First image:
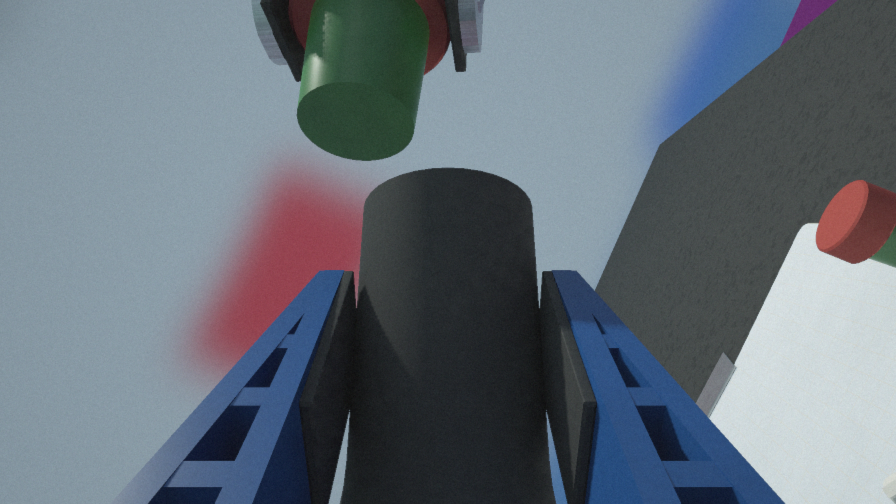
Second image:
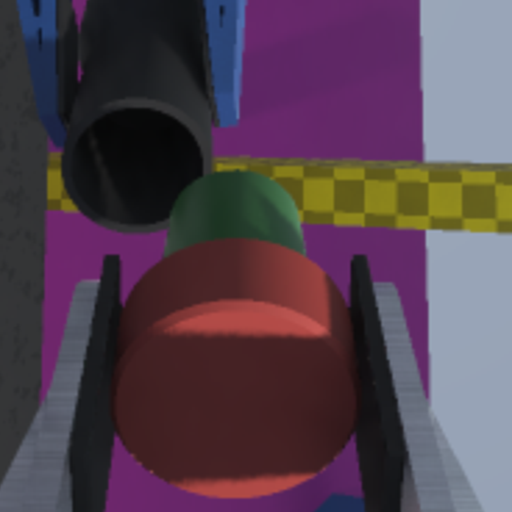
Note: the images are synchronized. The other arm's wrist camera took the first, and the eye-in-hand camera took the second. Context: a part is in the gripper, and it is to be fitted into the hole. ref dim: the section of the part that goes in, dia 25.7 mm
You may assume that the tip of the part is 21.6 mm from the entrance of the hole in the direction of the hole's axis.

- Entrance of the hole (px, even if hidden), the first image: (447, 214)
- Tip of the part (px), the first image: (356, 124)
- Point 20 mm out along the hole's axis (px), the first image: (447, 124)
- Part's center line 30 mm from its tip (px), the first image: (371, 21)
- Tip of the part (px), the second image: (234, 224)
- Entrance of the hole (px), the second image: (137, 167)
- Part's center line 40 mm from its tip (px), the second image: (235, 393)
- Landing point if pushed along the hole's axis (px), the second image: (230, 165)
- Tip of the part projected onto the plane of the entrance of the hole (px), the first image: (348, 220)
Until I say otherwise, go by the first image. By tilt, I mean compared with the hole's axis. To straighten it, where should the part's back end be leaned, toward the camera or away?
It should be leaned toward the camera.
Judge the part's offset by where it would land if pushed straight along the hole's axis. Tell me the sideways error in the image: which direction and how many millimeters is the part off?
Left, 18.0 mm
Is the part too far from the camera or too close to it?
Too far from the camera, by 3.9 mm.
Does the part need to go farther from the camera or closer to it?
Closer to the camera, by 3.9 mm.
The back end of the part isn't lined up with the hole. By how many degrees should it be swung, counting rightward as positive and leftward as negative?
-3°
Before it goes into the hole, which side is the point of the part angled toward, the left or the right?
It's angled toward the left.
